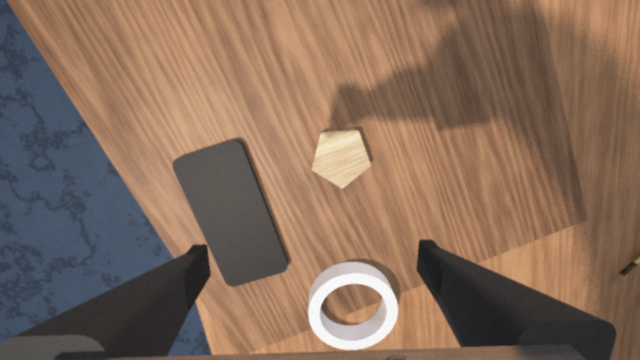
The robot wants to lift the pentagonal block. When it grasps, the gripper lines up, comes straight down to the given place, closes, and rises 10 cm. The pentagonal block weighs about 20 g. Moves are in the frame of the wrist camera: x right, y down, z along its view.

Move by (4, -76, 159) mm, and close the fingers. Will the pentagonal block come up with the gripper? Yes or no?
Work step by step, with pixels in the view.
Open fingertips: (275, 139) and (367, 138)
Their height above the table: 9 mm
Way in: clear.
The fingers overlap it by 5 mm from their tips.
Width at the pads: 43 mm
Once gripped, the pads press on it about 20° from head-on.
Weight: about 20 g
Center of mass: (340, 156), 19 mm horizontally from the middle of where it's gripped
The pads can hold that.
Answer: Yes

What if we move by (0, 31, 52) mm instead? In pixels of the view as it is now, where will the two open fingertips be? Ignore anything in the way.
(241, 286) and (389, 282)

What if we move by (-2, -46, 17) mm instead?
(219, 158) and (402, 156)

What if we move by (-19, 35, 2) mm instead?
(169, 337) and (374, 331)

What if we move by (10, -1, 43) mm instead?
(254, 237) and (408, 234)

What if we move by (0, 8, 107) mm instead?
(260, 233) and (372, 230)

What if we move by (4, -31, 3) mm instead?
(221, 190) and (424, 186)

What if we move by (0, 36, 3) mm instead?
(211, 337) and (413, 331)
